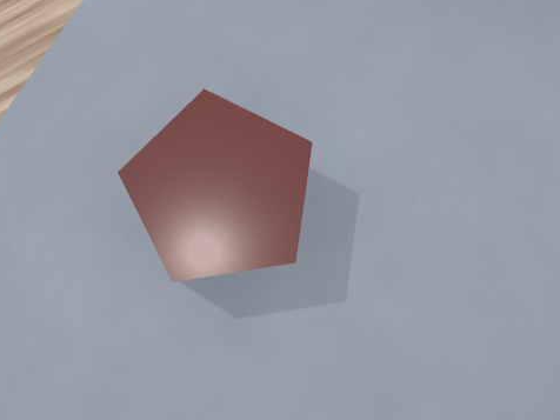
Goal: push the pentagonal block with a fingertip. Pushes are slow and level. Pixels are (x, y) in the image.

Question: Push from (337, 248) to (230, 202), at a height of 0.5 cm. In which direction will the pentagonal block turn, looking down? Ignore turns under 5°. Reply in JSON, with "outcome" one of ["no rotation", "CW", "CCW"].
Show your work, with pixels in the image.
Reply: In the image, it goes mostly left.
The center of mass is at (218, 194). Projected to the push's height, it's at (217, 198).
The push's line passes through the center of mass.
Pushing left, through the center of mass, slides it with almost no turn.
Answer: {"outcome": "no rotation"}
